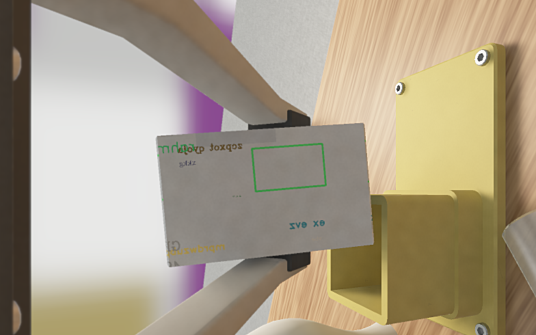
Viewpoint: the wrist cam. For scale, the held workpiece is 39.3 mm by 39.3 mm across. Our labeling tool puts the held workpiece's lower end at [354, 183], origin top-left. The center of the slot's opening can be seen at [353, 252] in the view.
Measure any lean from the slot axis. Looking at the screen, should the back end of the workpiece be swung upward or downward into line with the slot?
upward
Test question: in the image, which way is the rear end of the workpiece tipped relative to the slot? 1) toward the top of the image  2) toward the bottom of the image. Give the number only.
2
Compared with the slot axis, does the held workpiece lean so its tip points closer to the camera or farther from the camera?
Closer
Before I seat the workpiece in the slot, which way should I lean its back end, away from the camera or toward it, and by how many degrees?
Toward the camera, by 16 degrees.
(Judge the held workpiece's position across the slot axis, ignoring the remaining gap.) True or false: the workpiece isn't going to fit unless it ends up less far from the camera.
False
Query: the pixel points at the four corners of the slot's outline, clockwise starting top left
[330, 202], [381, 204], [381, 315], [330, 290]
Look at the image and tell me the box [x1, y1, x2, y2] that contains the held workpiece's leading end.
[338, 124, 374, 242]
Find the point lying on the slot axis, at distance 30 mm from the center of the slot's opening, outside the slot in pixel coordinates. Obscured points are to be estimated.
[284, 257]
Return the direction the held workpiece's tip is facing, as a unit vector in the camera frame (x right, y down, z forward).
[0.98, -0.09, 0.15]
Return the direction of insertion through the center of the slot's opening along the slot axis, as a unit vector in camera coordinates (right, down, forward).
[0.91, 0.00, 0.42]
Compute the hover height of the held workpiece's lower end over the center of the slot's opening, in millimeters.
8.1 mm
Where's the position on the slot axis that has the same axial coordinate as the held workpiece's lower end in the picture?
[335, 253]
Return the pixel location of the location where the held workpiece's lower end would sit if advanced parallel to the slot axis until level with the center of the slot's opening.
[372, 184]
